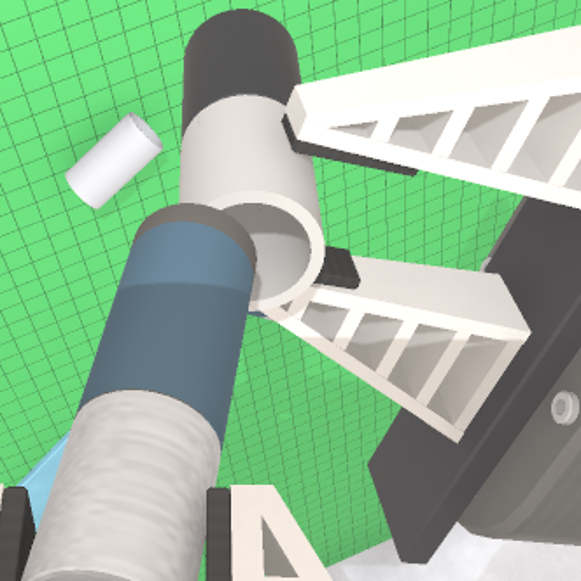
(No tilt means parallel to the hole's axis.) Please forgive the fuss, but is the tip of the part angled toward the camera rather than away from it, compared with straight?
Yes
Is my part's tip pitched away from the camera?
No.
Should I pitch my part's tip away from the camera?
Yes.
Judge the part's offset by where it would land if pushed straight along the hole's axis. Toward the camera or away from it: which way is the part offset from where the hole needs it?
Toward
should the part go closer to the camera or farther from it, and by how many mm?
farther from the camera, 7.2 mm
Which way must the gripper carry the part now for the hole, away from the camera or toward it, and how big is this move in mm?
Away from the camera, 7.2 mm.
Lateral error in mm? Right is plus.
-6.7 mm
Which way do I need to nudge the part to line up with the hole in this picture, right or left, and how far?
Right, 6.7 mm
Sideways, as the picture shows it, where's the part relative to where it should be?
Too far left
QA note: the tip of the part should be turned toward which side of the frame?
Left
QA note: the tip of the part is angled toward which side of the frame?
Right
